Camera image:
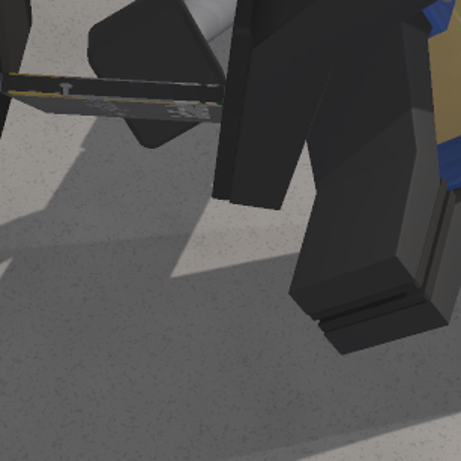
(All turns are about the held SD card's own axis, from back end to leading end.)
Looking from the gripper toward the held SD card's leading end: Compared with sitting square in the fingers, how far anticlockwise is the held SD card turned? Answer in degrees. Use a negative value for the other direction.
5.1
